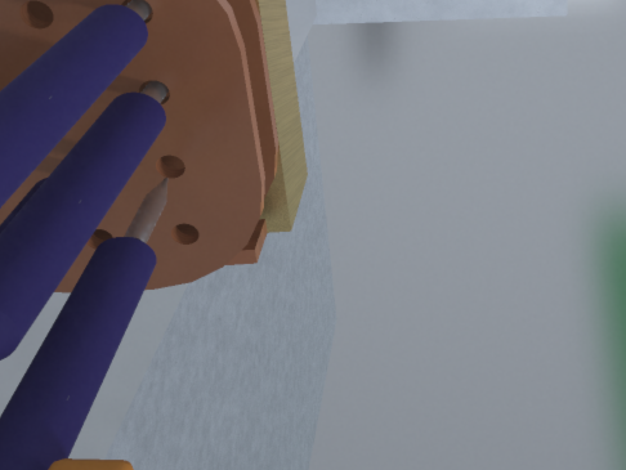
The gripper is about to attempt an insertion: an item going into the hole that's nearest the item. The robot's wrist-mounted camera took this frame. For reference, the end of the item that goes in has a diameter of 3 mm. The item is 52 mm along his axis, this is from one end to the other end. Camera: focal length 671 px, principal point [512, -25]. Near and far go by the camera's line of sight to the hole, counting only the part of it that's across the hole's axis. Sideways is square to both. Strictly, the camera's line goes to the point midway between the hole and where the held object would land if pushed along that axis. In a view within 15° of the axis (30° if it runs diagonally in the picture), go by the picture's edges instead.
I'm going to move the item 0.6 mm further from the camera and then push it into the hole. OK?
Not yet. That move goes the wrong way. Tilt the item's tail end 2° to the left, pivoting on its tip. Move the item 0.6 mm nearer to the camera. Then guide it straight in.
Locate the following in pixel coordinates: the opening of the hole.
[170, 166]
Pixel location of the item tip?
[166, 178]
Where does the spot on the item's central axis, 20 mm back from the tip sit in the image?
[110, 288]
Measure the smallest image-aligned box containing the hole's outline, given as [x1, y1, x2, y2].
[155, 155, 185, 178]
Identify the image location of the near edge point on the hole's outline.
[176, 156]
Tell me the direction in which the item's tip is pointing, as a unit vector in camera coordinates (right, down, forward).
[-0.12, -0.40, 0.91]
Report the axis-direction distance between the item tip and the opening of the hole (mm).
1.9
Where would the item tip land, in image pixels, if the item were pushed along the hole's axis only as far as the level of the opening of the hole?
[171, 170]
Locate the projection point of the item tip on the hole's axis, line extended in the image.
[165, 174]
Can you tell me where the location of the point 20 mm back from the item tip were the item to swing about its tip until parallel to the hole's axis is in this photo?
[104, 284]
